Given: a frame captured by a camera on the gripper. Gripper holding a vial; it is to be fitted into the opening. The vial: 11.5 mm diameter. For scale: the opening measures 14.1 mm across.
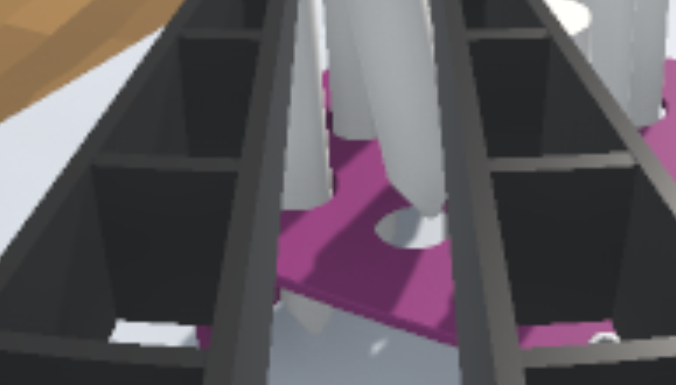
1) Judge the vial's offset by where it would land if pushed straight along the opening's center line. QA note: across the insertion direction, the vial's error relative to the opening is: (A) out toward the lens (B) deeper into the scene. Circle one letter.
A
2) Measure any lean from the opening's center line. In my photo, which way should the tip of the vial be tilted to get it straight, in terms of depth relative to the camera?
Toward the camera
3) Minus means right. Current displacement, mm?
-2.8 mm
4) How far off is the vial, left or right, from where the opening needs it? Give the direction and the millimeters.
2.8 mm right
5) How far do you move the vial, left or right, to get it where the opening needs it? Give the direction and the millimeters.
2.8 mm left
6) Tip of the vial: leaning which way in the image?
Right
